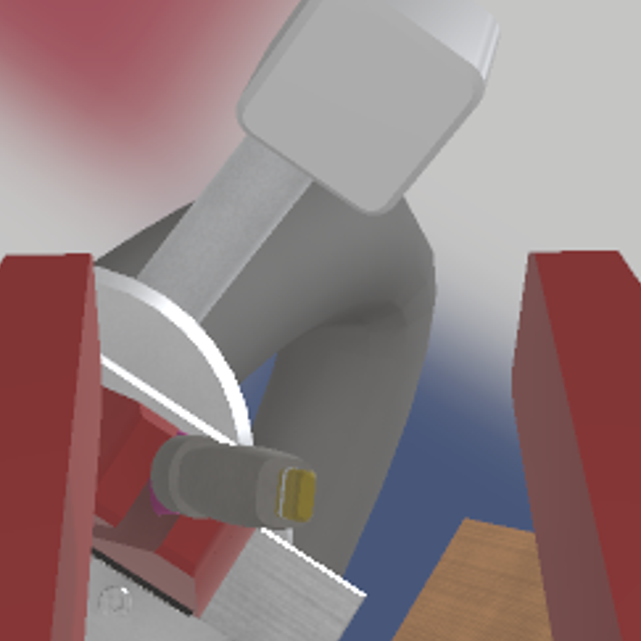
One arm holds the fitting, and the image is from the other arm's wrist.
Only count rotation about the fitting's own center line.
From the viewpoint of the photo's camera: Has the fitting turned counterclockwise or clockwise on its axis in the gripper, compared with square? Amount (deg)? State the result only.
Counterclockwise, 26.7°
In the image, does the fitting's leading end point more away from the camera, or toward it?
Toward
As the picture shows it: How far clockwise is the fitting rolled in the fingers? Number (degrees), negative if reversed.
-26.7
